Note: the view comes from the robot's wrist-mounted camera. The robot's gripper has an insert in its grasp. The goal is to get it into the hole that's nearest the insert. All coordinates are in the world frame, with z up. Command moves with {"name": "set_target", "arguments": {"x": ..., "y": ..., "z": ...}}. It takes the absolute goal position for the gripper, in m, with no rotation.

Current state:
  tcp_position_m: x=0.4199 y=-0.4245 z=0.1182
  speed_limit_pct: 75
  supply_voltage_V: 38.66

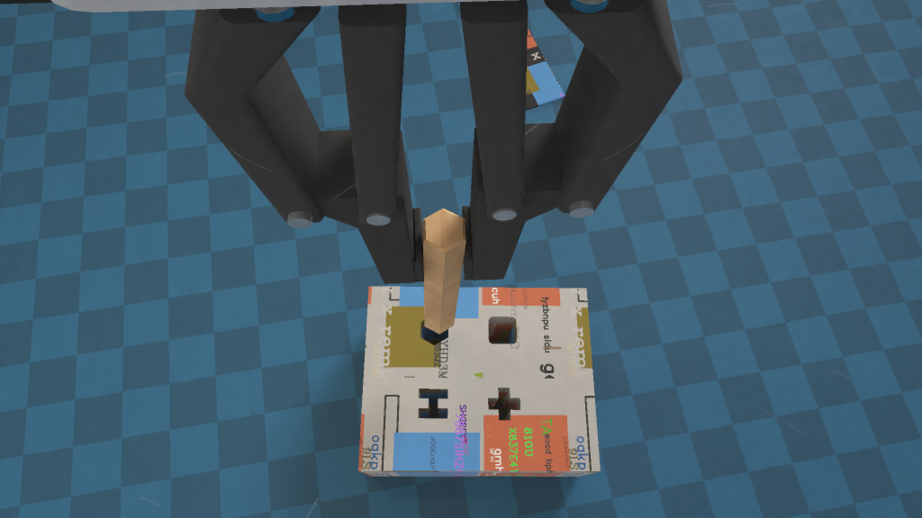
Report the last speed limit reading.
75%
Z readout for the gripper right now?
0.1182 m
